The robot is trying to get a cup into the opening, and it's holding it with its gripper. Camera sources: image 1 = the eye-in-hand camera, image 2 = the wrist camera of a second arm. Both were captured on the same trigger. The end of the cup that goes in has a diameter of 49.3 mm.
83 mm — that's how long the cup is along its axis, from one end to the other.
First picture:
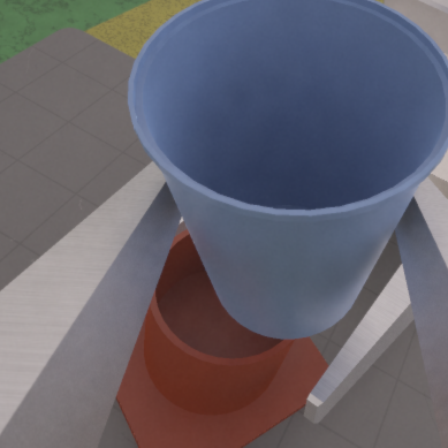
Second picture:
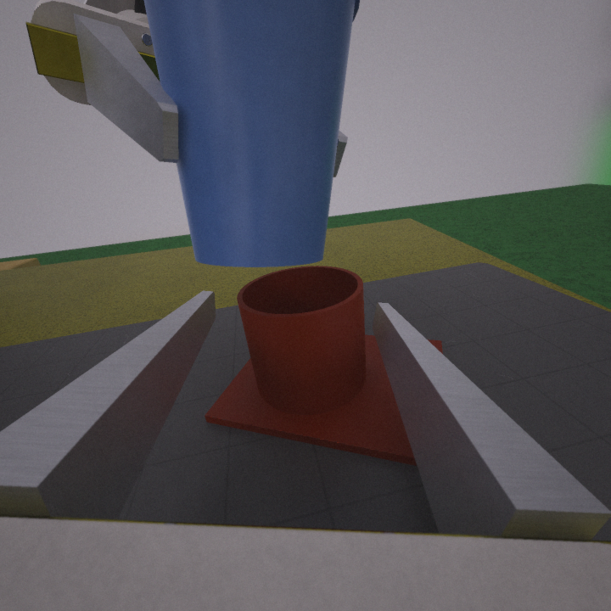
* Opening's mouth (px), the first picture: [231, 286]
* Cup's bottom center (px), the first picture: [288, 266]
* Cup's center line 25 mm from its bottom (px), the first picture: [289, 225]
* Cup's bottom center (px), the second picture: [261, 257]
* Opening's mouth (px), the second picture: [299, 286]
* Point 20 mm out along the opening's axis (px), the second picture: [293, 242]
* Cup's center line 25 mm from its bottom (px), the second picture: [259, 190]
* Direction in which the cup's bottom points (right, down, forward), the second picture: [-0.01, 0.96, 0.28]
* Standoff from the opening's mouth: 18 mm
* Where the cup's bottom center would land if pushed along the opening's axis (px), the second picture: [268, 298]
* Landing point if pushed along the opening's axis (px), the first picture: [276, 292]
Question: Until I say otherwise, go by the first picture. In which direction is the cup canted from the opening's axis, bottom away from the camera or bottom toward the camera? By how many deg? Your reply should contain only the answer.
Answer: Away, 7°
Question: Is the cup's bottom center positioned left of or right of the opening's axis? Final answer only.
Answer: Right
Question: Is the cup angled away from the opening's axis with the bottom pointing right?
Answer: Yes
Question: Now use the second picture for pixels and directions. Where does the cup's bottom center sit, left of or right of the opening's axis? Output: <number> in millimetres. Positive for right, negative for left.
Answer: -14
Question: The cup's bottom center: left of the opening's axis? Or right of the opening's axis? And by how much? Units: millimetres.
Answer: Left, 14 mm
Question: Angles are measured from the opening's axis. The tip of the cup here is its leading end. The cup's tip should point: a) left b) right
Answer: b
